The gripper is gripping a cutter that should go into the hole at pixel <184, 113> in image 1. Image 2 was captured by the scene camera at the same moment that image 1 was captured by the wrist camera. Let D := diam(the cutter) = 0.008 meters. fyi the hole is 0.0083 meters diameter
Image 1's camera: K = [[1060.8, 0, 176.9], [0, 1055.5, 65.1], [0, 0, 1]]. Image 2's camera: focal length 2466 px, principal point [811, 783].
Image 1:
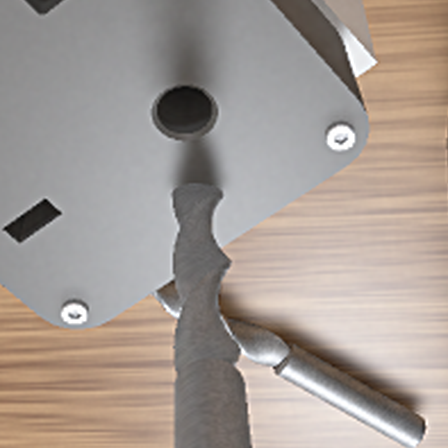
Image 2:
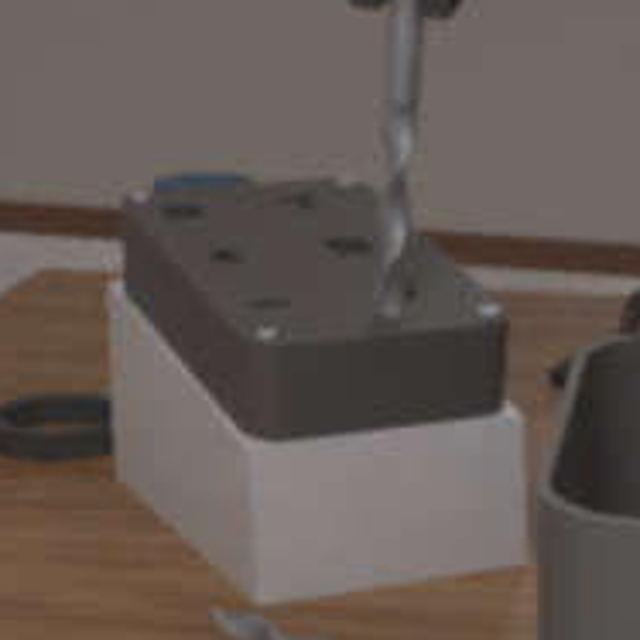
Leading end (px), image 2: [386, 313]
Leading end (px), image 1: [198, 193]
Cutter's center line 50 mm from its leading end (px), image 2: [402, 88]
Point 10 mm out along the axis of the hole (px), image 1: [186, 150]
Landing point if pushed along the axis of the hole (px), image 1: [197, 192]
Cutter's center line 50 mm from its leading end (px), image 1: [210, 404]
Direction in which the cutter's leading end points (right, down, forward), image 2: [-0.13, 0.91, 0.39]
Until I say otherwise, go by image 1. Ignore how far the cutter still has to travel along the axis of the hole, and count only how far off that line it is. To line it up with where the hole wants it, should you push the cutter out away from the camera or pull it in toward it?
Pull in
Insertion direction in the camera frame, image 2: [-0.12, 0.84, 0.53]
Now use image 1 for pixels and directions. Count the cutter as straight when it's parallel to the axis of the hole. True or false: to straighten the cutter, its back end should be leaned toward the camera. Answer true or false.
false
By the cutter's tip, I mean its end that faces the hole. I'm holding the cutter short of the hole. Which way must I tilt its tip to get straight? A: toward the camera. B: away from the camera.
A
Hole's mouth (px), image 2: [397, 291]
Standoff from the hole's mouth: 0.4 mm
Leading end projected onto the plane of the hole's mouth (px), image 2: [386, 314]
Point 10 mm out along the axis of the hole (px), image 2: [398, 250]
